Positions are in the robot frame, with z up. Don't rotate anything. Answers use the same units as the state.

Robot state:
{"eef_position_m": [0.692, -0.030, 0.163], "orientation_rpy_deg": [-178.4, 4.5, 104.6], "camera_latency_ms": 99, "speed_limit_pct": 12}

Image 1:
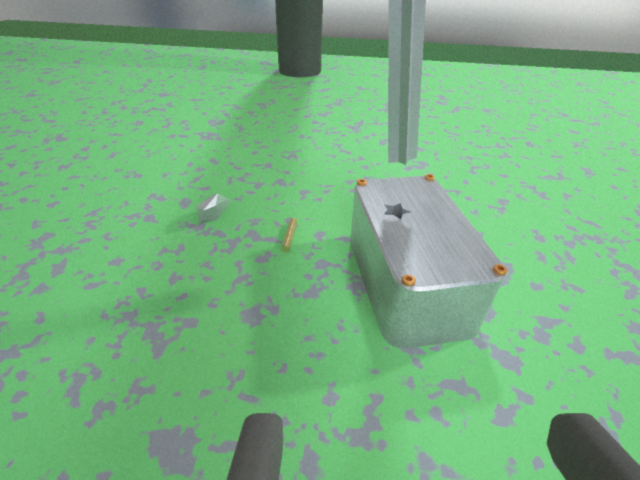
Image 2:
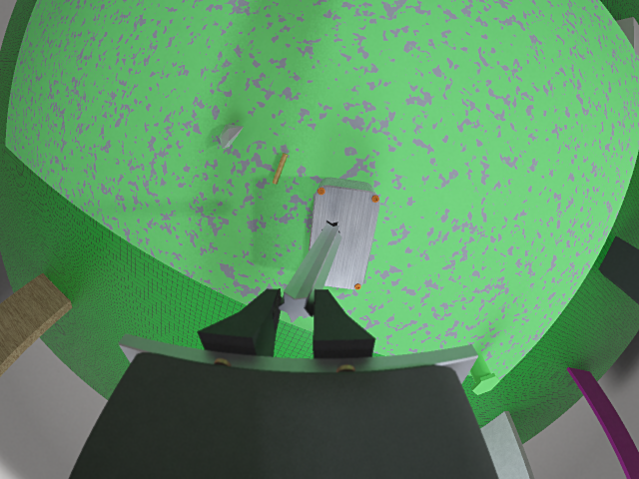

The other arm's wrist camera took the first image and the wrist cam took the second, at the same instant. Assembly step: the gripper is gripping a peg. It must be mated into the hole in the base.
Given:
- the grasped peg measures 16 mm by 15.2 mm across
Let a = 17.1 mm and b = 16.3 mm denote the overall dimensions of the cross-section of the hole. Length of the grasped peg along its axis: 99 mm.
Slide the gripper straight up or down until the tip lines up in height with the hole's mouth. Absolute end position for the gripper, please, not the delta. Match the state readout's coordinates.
[0.692, -0.030, 0.134]
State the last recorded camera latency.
99 ms
